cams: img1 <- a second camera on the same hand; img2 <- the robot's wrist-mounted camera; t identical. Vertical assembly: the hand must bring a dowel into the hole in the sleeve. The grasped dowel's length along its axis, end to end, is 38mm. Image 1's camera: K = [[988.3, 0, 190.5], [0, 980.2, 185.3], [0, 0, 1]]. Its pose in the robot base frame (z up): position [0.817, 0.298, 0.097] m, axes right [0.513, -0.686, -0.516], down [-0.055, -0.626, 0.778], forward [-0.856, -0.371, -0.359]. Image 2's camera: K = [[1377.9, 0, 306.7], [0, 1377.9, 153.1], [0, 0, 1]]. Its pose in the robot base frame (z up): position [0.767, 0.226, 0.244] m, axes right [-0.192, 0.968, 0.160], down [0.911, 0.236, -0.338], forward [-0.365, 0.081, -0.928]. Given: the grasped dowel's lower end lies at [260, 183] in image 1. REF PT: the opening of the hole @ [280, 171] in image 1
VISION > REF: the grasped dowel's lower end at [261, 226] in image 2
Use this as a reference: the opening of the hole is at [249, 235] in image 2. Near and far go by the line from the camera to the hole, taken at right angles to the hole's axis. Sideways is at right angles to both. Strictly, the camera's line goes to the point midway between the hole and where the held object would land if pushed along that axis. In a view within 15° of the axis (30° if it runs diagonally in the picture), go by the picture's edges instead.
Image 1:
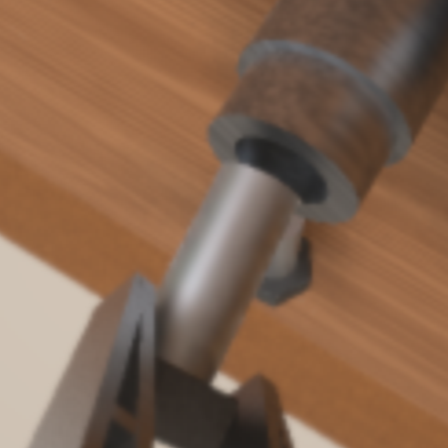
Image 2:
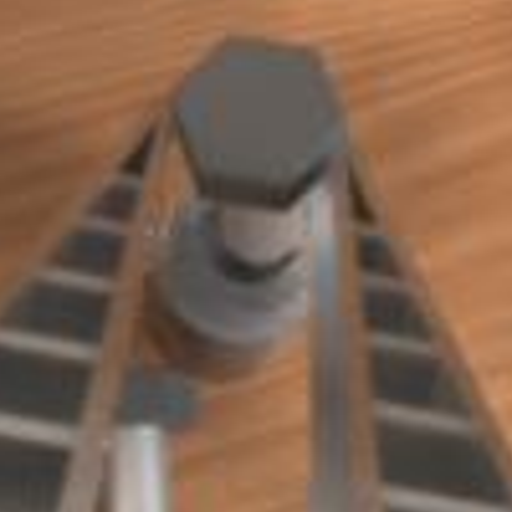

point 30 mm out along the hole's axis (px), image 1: [171, 344]
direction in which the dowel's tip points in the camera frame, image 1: [0.44, -0.87, 0.22]
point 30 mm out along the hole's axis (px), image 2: [276, 173]
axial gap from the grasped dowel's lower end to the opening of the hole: 0.0032 m
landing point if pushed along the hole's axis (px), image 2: [258, 231]
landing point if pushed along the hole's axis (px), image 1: [271, 166]
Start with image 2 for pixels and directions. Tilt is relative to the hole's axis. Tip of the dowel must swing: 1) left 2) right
1
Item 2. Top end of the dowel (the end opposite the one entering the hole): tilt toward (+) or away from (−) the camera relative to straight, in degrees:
-3°
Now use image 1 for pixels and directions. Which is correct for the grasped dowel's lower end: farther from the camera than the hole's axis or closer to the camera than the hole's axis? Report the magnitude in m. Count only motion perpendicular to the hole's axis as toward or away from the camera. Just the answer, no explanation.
0.0003 m farther
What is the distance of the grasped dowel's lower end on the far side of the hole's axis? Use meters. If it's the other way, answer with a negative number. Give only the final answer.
+0.0003
